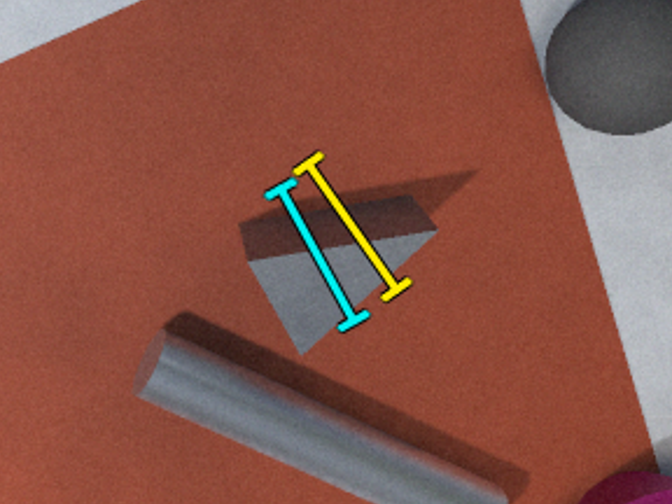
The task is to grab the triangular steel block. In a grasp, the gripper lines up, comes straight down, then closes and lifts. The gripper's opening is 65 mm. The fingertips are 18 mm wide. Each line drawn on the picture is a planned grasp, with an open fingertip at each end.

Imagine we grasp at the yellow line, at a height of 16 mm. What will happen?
It's held firmly, and lifts cleanly.
